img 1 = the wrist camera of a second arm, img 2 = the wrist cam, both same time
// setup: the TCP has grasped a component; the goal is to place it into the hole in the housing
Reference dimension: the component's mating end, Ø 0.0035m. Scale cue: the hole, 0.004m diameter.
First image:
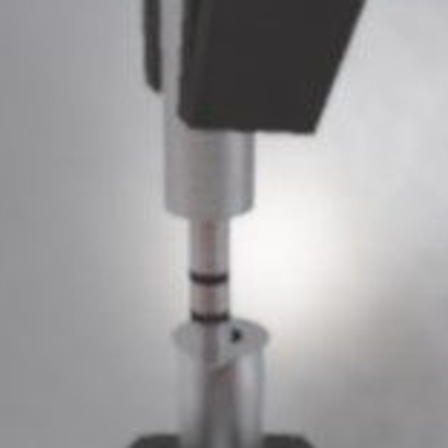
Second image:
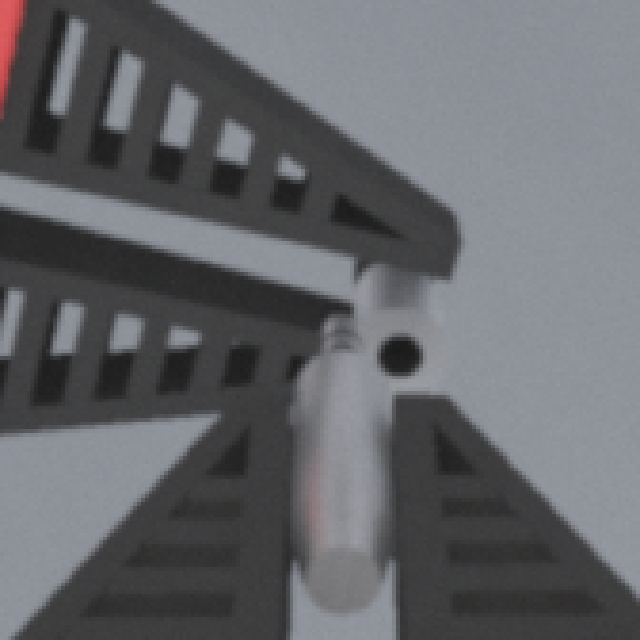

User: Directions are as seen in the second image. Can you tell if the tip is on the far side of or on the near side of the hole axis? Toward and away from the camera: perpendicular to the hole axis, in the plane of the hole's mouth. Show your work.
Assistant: The second image: tip at (342, 331), hole at (400, 356)
The first image: tip at (210, 361), hole at (220, 336)
Let g be the gap along the axis, d the offset away from the second image's camera, and s the offset to the right in the second image
s ≈ -4.9 mm
In the second image it looks -2.5 mm out along the axis: 0.36 g + 0.93 d + 0.04 s = -2.5
In the first image it looks -2.2 mm out along the axis: 0.91 g + 0.13 d + 0.4 s = -2.2
Solving: g = 0.1 mm, d = -2.5 mm
=> near side
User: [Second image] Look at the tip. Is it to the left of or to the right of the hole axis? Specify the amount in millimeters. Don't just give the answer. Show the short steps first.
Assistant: Tip at (342, 331), hole at (400, 356)
Gap along the axis ≈ 0.2 mm
Pushed straight in, it lands at (342, 331)
Its miss has a component of 56.9 px left
Scale that way ≈ 11.68 px/mm
Offset = 56.9 / 11.68 = 4.9 mm
=> left, 4.9 mm
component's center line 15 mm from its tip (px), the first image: (209, 194)
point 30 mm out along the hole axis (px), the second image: (413, 509)
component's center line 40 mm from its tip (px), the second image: (342, 547)
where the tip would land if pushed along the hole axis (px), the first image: (210, 363)
